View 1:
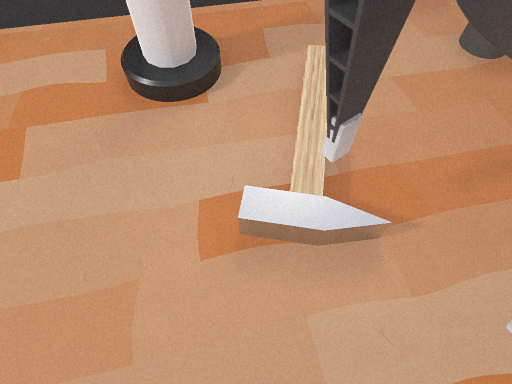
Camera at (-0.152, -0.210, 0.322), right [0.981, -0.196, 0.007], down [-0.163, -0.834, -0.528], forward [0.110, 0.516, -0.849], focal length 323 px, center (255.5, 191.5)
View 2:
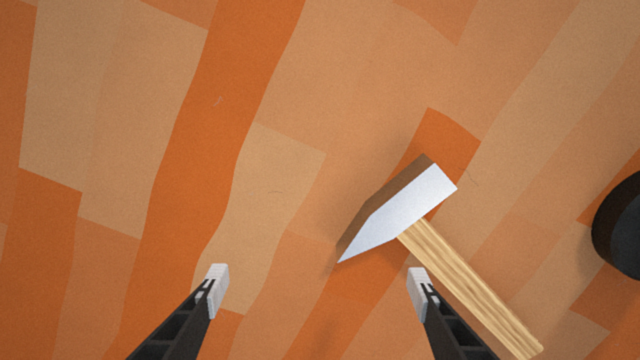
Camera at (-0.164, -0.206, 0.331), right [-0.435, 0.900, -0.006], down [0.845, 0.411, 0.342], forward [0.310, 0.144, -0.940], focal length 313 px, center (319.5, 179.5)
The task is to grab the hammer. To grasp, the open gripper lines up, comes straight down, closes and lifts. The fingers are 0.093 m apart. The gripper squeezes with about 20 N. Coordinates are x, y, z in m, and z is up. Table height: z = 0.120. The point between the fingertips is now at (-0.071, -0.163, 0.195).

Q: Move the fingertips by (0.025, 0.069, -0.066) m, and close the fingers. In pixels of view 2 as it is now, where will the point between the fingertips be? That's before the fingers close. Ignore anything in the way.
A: (384, 277)

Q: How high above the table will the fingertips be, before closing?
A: 0.008 m

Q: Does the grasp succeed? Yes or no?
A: No

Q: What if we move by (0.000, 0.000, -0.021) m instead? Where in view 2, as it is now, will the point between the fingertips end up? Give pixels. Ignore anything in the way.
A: (318, 252)

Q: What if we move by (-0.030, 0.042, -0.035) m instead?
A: (400, 227)

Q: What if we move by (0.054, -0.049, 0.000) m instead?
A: (196, 315)

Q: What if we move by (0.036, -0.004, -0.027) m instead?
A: (289, 288)
